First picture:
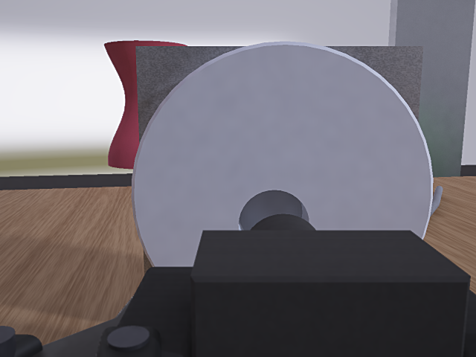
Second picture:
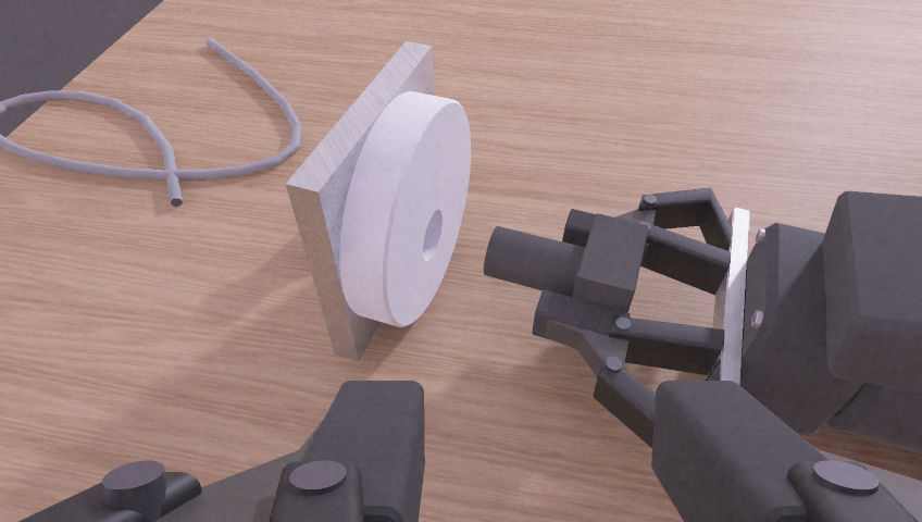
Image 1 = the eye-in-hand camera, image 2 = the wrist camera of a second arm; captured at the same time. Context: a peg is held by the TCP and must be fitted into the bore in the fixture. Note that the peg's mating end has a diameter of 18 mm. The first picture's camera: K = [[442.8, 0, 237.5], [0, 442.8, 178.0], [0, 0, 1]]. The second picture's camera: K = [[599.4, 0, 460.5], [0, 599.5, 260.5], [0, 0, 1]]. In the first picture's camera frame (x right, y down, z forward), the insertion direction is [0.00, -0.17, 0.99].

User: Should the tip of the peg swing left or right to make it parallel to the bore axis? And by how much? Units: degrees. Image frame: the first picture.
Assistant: 0°
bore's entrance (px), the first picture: [273, 224]
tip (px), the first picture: [282, 253]
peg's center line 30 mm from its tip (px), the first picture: [302, 320]
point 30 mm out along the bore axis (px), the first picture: [286, 265]
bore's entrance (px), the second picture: [433, 235]
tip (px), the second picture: [491, 250]
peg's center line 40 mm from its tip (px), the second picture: [605, 280]
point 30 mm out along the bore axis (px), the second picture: [513, 255]
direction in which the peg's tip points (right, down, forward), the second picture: [-0.94, -0.25, 0.23]
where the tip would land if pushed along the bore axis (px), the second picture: [433, 235]
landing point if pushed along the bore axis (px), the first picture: [274, 225]

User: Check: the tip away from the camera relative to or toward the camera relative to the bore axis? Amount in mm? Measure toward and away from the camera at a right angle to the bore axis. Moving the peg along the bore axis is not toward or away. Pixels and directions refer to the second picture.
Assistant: away, 0.3 mm
